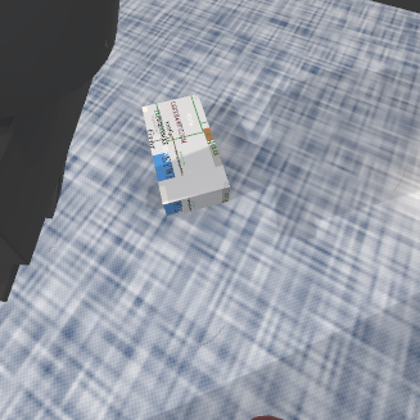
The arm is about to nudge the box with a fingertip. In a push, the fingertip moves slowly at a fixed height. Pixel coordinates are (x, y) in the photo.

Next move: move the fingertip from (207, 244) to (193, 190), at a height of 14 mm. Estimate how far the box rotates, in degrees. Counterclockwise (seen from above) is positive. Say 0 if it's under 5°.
0
